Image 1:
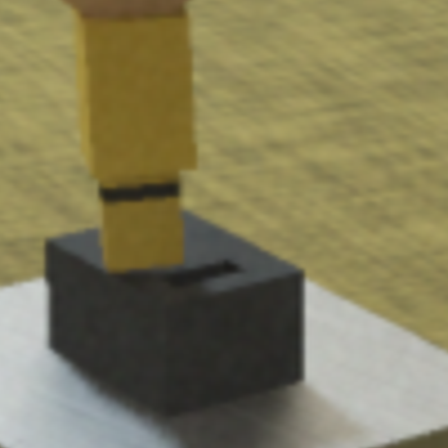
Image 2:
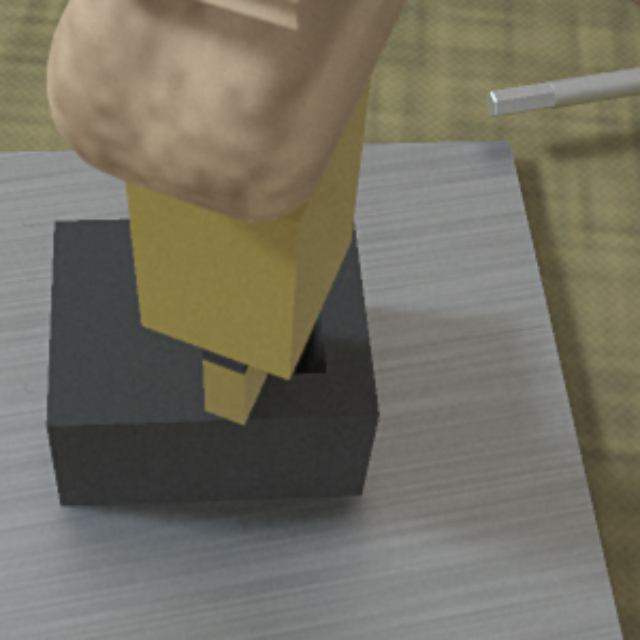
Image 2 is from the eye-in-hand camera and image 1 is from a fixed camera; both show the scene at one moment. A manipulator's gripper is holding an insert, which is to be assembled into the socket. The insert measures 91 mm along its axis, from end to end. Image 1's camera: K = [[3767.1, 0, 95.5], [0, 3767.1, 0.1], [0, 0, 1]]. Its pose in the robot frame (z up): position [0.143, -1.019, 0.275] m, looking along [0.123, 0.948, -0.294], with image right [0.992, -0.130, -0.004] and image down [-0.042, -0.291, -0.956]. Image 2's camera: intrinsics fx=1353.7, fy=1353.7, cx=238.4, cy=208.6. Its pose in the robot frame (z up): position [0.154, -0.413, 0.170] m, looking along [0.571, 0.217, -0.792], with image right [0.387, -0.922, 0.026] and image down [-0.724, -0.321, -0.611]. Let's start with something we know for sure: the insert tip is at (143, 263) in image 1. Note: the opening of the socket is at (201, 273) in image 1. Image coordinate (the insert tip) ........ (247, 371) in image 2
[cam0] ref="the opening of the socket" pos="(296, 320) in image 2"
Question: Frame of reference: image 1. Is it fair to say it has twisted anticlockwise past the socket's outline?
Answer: No

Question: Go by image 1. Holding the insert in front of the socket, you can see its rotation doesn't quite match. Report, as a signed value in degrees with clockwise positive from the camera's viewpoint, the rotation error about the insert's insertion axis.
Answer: +26 degrees

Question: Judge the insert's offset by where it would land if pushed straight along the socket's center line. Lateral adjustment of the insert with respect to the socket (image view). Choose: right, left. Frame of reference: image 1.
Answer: Right

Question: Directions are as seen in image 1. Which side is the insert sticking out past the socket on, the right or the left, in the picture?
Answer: left

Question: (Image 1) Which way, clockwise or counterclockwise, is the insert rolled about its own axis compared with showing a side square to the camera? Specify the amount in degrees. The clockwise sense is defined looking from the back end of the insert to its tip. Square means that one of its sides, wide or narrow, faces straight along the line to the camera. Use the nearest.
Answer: 7° counterclockwise

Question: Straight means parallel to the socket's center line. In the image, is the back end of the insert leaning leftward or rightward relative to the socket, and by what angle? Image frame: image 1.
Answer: Leftward, 3°

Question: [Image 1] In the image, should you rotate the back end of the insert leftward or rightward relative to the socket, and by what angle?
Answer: Rightward, 3°

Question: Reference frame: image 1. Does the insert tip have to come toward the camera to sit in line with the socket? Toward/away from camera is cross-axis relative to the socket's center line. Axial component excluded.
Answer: yes
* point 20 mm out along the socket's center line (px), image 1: (202, 170)
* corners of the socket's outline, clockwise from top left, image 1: (156, 277), (226, 260), (246, 270), (175, 288)
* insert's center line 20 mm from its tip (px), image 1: (138, 159)
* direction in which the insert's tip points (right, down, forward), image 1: [0.05, 0.96, 0.29]
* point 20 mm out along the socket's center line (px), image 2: (306, 225)
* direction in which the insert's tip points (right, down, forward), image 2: [0.00, 0.58, 0.82]
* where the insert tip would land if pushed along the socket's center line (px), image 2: (247, 378)
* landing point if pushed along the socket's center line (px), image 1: (143, 271)

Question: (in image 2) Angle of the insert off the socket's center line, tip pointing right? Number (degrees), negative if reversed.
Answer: 1
